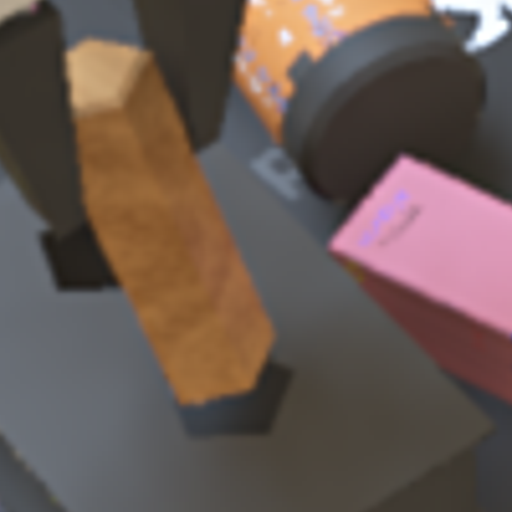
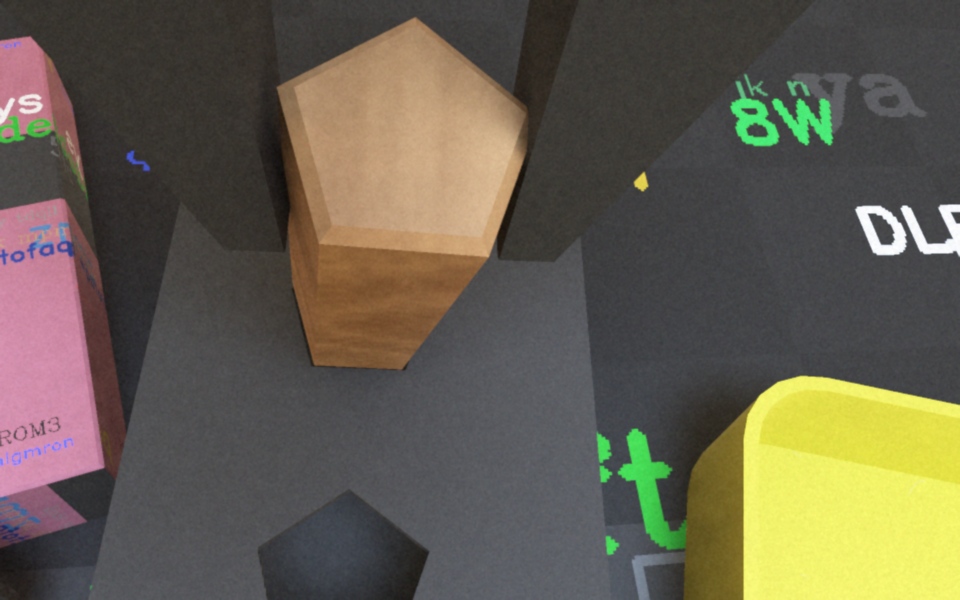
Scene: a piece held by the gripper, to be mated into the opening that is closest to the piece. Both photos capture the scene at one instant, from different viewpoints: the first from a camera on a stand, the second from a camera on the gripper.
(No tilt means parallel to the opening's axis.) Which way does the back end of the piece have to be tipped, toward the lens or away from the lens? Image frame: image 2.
Away from the lens
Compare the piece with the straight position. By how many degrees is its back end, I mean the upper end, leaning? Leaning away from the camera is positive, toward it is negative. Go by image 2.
-17.8°
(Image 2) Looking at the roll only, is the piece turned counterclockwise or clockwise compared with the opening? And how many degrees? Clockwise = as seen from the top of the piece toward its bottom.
1.3 degrees counterclockwise
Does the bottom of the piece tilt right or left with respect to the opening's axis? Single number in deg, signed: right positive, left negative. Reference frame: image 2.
-3.9
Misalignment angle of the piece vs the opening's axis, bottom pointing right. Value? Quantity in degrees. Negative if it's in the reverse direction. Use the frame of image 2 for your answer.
-3.9
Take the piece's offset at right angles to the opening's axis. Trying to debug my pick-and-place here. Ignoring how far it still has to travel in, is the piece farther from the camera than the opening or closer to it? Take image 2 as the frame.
Closer
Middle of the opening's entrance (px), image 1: (229, 390)
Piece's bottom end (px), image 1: (219, 366)
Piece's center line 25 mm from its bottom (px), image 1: (171, 262)
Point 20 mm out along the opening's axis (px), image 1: (219, 321)
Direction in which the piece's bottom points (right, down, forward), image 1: [0.29, 0.63, 0.72]
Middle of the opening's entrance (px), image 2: (362, 312)
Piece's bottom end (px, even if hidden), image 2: (361, 310)
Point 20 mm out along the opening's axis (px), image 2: (360, 243)
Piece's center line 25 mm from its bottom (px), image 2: (373, 269)
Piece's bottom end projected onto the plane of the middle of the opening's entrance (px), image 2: (361, 324)
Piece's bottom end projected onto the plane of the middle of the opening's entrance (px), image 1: (221, 382)
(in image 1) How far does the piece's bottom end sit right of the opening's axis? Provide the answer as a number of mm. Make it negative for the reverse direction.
-1.1
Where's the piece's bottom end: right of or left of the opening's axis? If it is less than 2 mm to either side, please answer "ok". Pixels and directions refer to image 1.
ok
